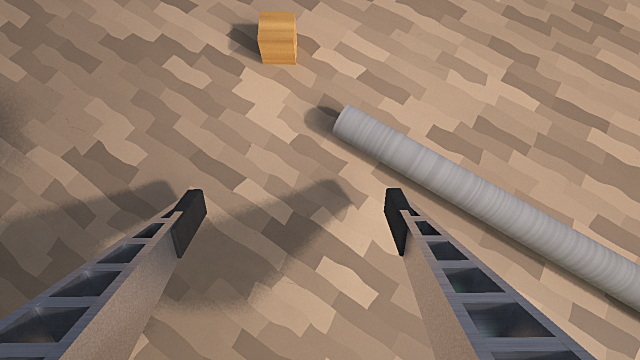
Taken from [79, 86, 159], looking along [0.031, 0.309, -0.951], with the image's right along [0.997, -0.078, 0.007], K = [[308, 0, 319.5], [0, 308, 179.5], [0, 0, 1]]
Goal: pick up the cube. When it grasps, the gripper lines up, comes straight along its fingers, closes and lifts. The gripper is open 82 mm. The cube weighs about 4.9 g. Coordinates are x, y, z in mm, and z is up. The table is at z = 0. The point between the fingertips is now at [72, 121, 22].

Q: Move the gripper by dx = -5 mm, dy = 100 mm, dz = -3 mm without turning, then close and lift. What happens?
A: It's held firmly, and lifts cleanly.
